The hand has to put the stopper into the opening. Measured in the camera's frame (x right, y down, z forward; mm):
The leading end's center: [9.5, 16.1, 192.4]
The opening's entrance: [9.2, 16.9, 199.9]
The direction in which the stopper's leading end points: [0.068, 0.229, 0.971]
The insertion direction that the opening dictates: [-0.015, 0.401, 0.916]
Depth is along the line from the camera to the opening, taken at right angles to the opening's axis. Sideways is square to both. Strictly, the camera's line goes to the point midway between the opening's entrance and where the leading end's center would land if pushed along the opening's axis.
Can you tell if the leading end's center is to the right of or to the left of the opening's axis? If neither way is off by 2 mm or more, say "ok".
ok

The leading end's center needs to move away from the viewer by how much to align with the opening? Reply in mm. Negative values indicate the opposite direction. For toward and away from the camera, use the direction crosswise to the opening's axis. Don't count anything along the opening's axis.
2

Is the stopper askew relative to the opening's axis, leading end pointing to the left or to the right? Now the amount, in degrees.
3° right

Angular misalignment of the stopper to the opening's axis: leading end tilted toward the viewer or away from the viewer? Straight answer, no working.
away
